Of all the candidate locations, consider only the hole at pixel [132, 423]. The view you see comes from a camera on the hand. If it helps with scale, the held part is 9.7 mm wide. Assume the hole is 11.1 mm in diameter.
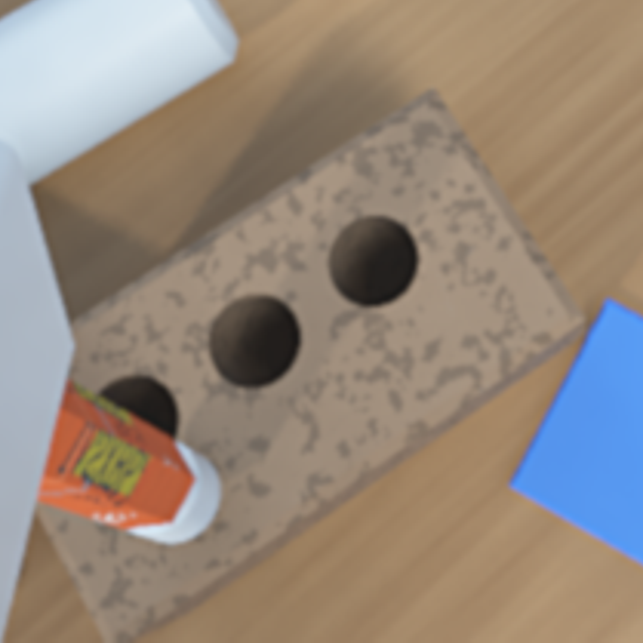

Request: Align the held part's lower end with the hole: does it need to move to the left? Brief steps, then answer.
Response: Leading end at (178, 497), hole at (132, 423)
Gap along the axis ≈ 3.2 mm
Pushed straight in, it lands at (186, 495)
Its miss has a component of 60.1 px to the right
Scale that way ≈ 8.63 px/mm
Offset = 60.1 / 8.63 = 7.0 mm
Answer: Yes

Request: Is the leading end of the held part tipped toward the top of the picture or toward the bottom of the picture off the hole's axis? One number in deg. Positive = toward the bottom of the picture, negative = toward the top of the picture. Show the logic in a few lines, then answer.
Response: Leading end at (178, 497)
30 mm back along its center line: (102, 462)
If it were straight, that would be at (97, 514)
The difference has a component of 51.6 px toward the top of the picture
At about 11.27 px/mm, that's 51.6 / 11.27 = 4.6 mm
Its rear end leans asin(4.6 / 30) = 9° that way, so its leading end points toward the bottom of the picture
Answer: 9

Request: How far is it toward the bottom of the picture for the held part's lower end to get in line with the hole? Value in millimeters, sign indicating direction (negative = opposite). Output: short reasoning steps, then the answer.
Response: Leading end at (178, 497), hole at (132, 423)
Gap along the axis ≈ 3.2 mm
Pushed straight in, it lands at (186, 495)
Its miss has a component of 72.7 px toward the bottom of the picture
Scale that way ≈ 9.16 px/mm
Offset = 72.7 / 9.16 = 7.9 mm
Answer: -7.9

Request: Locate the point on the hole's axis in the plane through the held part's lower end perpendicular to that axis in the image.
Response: (124, 423)
